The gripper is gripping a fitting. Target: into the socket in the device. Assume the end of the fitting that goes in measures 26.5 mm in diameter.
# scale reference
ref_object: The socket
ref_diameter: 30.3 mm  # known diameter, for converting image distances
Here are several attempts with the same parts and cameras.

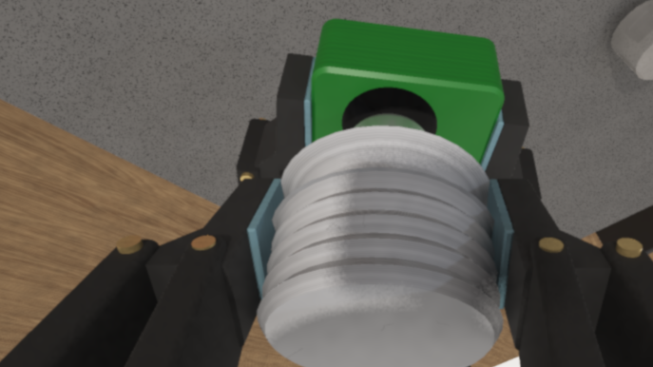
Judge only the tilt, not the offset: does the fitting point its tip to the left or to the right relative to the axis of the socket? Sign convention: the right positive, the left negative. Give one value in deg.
0
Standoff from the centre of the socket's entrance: 0.8 cm

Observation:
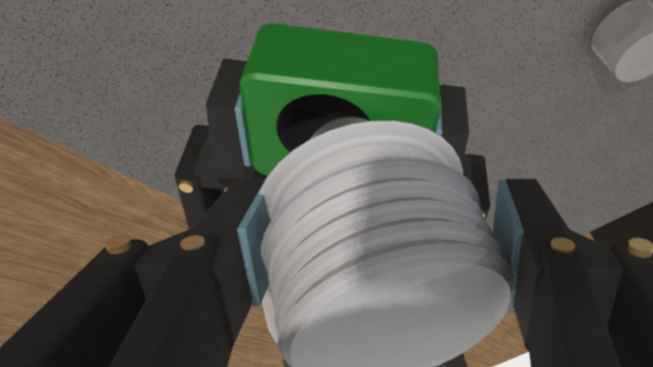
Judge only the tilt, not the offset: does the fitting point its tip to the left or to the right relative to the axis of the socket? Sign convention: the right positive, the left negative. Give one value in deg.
-16
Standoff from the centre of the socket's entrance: 0.4 cm

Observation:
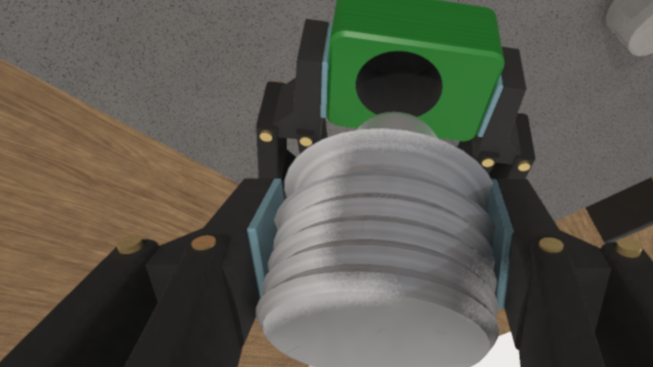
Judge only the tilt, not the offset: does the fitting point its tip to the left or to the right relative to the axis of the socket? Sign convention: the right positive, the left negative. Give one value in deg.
+3
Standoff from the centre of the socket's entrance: 3.0 cm

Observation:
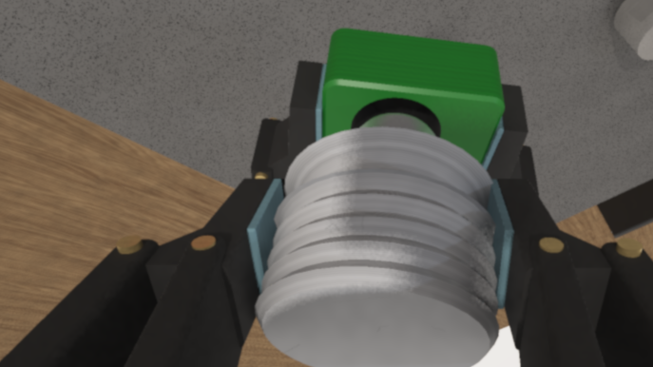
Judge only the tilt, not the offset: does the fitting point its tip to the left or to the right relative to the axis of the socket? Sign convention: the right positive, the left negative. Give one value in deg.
+3
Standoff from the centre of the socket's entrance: 1.3 cm

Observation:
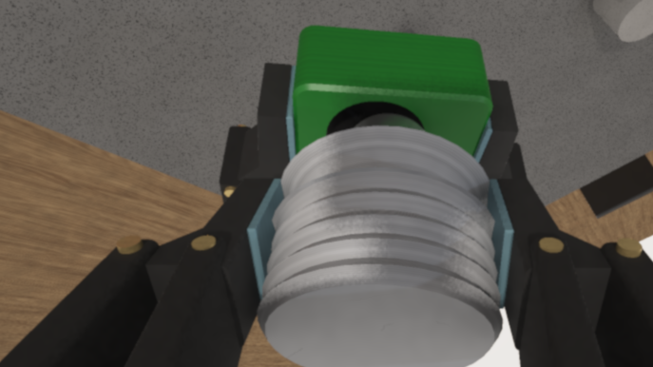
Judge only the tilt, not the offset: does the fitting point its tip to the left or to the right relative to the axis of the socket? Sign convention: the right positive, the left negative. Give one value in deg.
+3
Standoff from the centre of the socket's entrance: 0.2 cm

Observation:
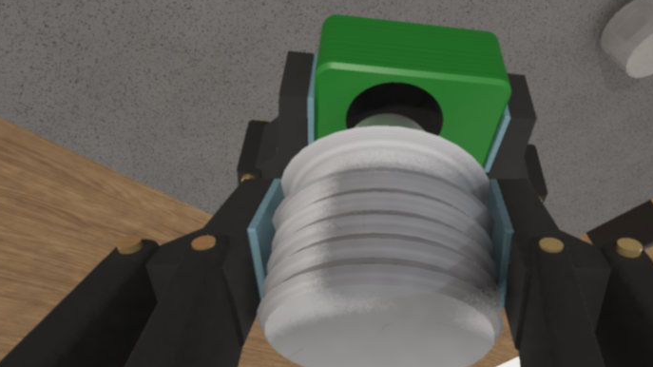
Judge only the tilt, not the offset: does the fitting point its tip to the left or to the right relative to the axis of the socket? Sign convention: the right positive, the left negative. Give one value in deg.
+2
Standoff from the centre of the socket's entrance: 0.6 cm
